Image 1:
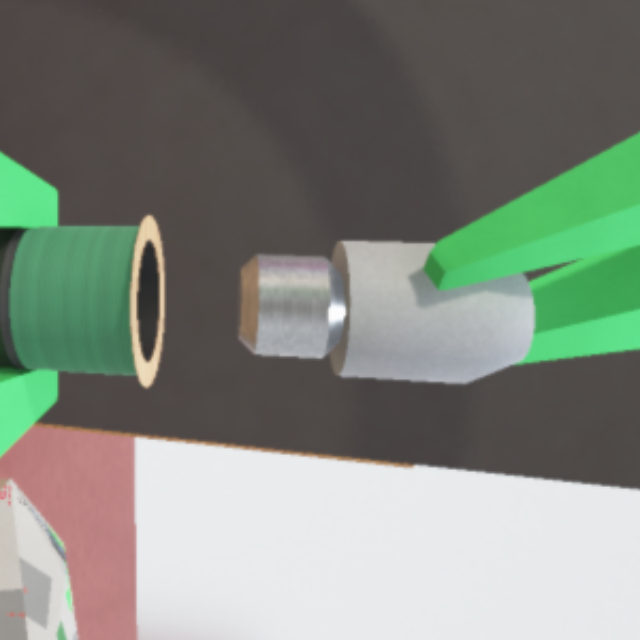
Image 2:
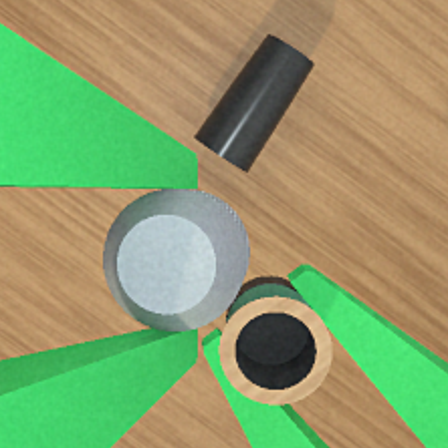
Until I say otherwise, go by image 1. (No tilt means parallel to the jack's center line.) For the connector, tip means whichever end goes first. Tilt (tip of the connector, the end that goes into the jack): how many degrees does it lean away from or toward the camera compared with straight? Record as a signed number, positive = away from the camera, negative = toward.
-8°
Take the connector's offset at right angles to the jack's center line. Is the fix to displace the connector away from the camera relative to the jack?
No
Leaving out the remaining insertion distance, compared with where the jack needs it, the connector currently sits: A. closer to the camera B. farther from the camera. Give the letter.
B
